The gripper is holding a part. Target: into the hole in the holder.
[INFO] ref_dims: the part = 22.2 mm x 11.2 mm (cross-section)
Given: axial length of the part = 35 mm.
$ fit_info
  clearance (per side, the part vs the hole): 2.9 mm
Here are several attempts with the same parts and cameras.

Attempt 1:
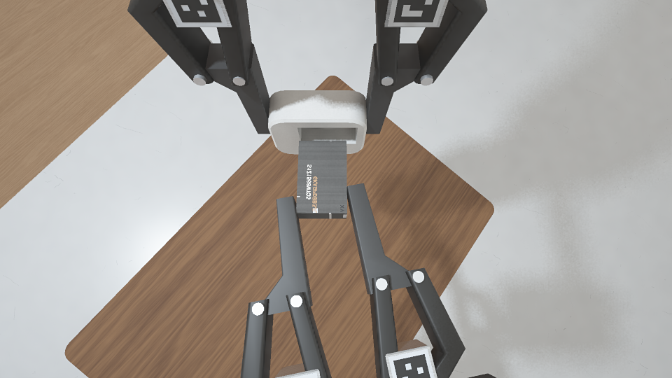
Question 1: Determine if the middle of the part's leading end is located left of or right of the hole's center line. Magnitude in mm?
left, 2 mm
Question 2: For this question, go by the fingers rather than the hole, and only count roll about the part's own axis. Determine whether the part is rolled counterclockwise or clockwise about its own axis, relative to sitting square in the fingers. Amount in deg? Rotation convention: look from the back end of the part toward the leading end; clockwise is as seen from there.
0 deg
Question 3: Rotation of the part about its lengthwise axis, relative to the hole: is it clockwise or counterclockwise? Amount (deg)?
0 deg
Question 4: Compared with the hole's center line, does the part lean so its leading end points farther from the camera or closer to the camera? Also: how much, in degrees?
0 deg
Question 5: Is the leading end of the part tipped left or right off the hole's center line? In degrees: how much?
0 deg

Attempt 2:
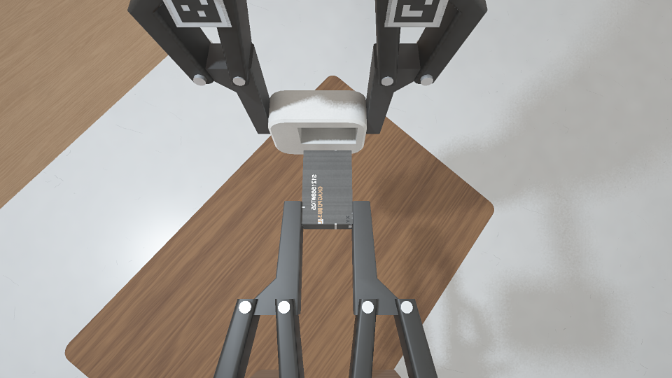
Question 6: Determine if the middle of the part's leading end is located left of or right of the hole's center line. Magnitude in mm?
0 mm
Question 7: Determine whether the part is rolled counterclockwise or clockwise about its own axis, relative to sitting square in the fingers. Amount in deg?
0 deg
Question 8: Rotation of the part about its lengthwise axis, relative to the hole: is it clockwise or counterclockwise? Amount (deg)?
0 deg
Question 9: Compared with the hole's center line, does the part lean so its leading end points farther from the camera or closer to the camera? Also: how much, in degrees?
0 deg
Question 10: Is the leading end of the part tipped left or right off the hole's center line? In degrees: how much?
0 deg

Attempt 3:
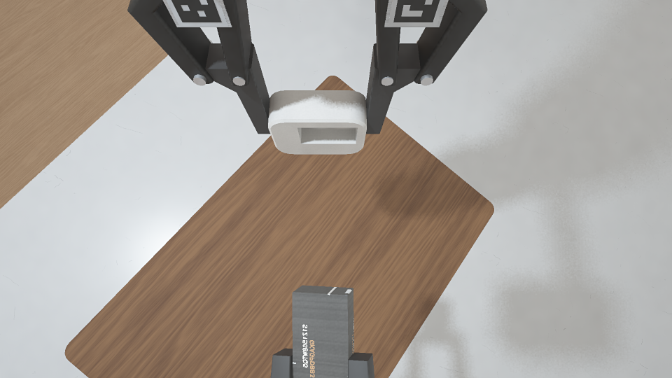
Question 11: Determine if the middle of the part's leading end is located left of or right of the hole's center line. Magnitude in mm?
left, 1 mm
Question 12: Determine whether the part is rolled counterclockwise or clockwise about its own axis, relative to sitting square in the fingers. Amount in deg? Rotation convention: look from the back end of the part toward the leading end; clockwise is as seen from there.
0 deg
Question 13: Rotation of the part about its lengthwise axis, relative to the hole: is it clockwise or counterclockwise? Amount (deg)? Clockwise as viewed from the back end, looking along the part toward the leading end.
counterclockwise, 14 deg
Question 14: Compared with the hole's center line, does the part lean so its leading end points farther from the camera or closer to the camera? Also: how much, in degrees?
closer, 16 deg
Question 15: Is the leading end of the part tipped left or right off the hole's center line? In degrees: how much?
left, 1 deg

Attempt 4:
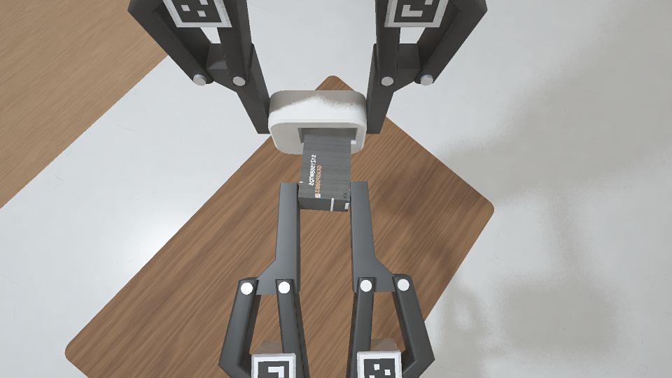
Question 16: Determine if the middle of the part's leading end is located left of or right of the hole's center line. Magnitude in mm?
0 mm
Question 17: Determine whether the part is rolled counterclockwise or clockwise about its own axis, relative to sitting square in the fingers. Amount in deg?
clockwise, 4 deg
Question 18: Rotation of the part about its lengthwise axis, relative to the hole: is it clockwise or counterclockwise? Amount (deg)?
clockwise, 3 deg
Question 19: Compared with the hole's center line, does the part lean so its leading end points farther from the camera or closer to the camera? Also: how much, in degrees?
farther, 13 deg
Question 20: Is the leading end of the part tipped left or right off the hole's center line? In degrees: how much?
right, 2 deg

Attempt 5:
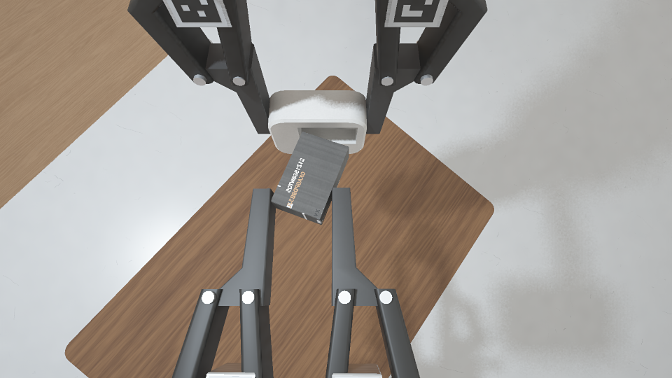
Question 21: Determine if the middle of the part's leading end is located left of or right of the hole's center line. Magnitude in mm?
left, 1 mm
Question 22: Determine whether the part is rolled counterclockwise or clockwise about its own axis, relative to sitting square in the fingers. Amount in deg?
0 deg
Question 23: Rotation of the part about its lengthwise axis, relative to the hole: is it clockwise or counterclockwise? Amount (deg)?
counterclockwise, 2 deg
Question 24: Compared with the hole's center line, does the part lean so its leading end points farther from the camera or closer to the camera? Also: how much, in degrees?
closer, 1 deg
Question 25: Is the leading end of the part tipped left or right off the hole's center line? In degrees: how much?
right, 21 deg

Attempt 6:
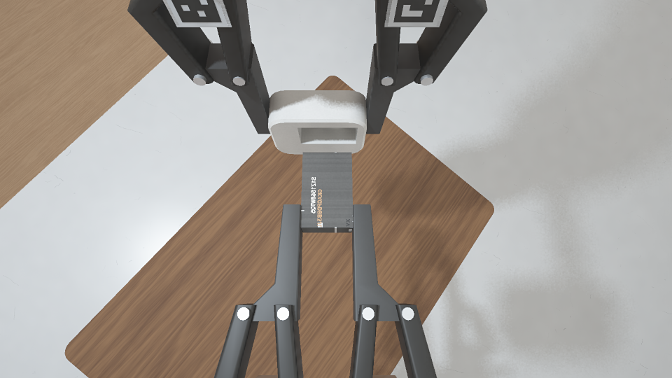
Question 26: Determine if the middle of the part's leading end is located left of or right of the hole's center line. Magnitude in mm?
0 mm
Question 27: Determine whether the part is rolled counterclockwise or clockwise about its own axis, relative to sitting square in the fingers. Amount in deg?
0 deg
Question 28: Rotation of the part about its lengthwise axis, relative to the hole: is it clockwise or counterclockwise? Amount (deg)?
0 deg
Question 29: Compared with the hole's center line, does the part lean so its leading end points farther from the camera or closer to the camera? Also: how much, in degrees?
0 deg
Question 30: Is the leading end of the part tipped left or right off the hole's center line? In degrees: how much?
0 deg

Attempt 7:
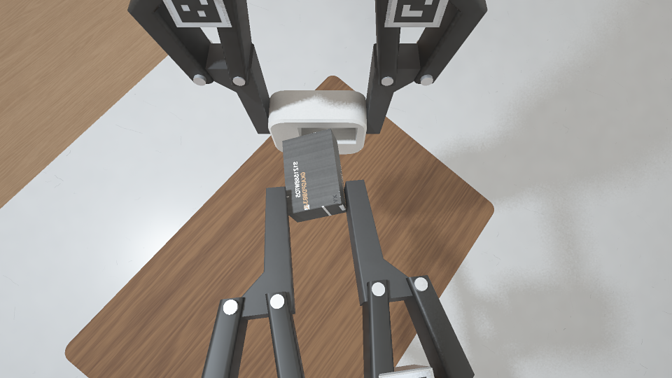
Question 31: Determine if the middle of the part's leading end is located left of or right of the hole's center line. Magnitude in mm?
left, 8 mm
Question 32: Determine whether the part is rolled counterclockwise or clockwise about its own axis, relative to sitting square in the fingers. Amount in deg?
counterclockwise, 18 deg
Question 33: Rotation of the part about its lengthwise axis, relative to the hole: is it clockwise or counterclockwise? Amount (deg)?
counterclockwise, 14 deg
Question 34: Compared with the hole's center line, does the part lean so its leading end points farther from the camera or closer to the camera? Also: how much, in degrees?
farther, 8 deg
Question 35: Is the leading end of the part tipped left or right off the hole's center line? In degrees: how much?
left, 7 deg

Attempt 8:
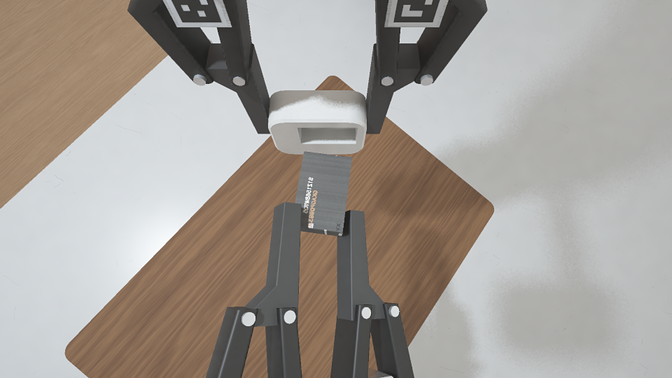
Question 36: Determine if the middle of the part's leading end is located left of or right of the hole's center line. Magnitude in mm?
0 mm
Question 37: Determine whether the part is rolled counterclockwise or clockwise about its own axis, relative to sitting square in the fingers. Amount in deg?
counterclockwise, 30 deg
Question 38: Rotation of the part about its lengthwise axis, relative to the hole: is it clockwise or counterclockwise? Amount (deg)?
0 deg
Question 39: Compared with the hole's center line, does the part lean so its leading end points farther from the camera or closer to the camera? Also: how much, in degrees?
closer, 1 deg
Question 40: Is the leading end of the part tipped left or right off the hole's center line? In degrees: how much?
right, 8 deg
